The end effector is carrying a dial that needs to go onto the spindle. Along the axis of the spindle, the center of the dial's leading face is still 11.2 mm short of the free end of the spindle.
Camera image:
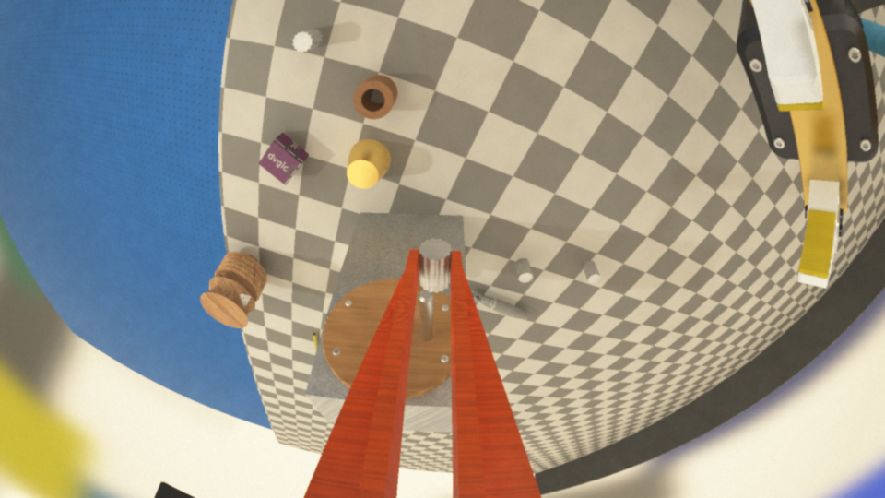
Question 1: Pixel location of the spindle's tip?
[426, 294]
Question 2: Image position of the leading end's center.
[434, 281]
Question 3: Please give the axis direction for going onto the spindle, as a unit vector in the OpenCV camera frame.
[-0.04, 0.75, 0.66]
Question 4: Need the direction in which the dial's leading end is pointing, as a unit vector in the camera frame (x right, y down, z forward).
[-0.04, 0.75, 0.66]
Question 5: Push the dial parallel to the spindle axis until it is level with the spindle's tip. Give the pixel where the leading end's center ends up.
[434, 296]
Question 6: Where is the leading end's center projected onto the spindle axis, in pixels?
[425, 279]
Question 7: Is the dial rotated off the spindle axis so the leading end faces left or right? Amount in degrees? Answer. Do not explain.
0 degrees
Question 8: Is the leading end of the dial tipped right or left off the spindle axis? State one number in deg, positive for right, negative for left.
0
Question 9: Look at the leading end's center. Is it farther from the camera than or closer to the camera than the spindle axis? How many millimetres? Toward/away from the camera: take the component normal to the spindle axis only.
Closer, 1.3 mm
